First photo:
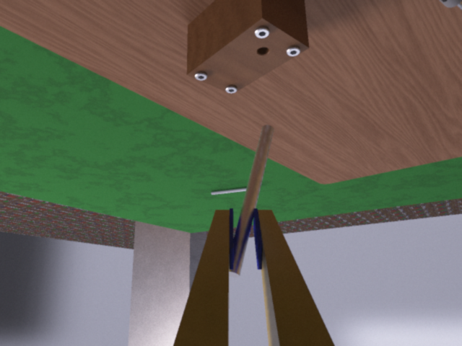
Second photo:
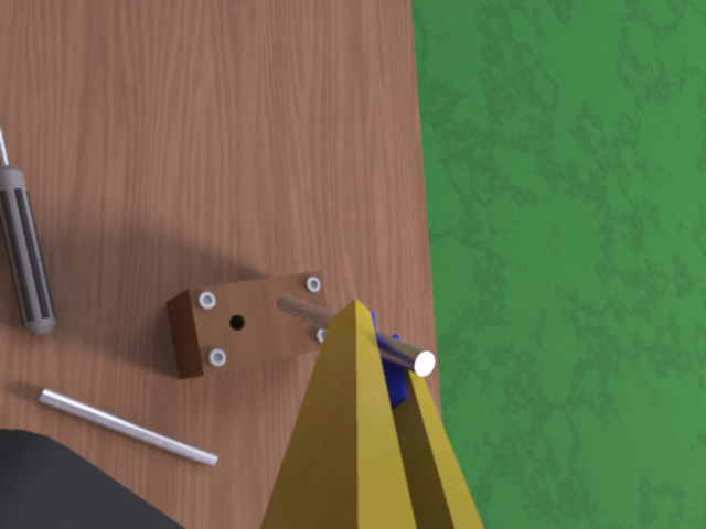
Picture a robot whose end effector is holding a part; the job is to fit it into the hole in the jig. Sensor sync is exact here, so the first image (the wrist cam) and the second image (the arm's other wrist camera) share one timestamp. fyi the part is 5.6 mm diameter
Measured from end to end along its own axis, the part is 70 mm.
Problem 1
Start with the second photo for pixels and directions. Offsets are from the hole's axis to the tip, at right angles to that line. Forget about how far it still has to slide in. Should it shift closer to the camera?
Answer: Yes
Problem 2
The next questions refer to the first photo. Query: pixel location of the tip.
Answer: [268, 128]
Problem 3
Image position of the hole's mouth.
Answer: [263, 51]
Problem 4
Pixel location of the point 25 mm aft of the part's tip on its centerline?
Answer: [257, 173]
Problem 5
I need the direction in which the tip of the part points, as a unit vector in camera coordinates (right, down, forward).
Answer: [0.24, -0.82, 0.52]
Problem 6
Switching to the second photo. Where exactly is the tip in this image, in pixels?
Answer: [284, 302]
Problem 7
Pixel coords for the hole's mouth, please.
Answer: [237, 322]
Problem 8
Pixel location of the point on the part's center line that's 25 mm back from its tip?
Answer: [323, 319]
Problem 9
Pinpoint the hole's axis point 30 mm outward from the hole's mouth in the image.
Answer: [268, 311]
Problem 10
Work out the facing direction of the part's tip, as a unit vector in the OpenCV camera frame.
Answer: [-0.55, -0.15, 0.82]
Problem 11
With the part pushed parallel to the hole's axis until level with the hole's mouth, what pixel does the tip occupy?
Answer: [238, 318]
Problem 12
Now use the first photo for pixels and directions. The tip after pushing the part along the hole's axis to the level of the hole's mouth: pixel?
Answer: [263, 53]
